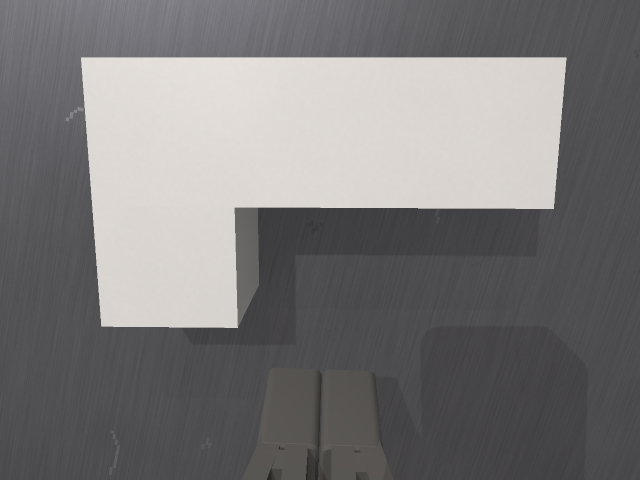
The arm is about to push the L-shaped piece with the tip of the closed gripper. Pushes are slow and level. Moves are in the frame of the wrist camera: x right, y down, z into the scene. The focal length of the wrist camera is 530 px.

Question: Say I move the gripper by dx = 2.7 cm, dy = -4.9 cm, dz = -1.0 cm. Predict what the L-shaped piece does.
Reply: It slides, and turns counterclockwise by about 25° (seen from above).

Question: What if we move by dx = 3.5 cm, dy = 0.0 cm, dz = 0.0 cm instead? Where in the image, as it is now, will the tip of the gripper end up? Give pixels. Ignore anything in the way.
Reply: (504, 405)
